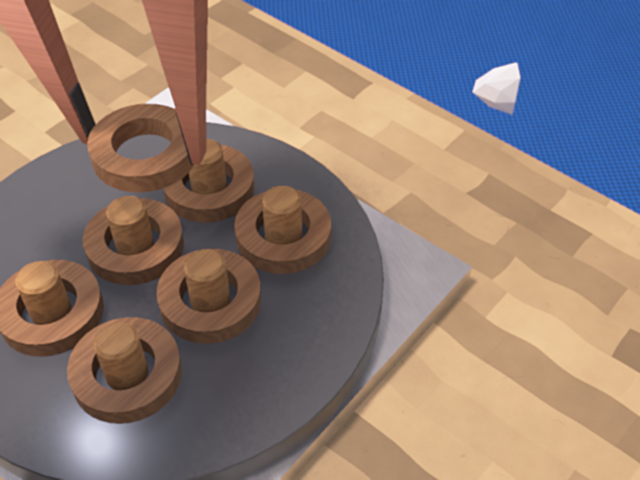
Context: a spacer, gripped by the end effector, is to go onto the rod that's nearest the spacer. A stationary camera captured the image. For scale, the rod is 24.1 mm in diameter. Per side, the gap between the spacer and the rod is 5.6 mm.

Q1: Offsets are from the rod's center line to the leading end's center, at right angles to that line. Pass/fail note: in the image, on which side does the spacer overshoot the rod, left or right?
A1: Right
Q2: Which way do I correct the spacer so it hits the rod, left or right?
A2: left
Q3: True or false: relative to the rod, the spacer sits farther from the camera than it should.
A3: True
